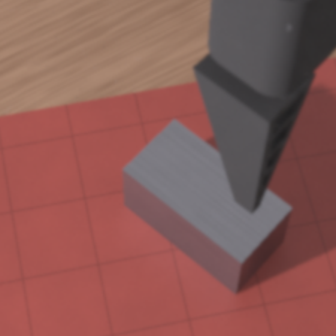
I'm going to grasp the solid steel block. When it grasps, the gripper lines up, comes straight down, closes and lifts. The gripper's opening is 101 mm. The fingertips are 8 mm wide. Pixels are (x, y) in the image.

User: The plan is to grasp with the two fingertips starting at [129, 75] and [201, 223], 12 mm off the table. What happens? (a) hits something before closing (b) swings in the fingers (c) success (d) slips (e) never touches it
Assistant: a
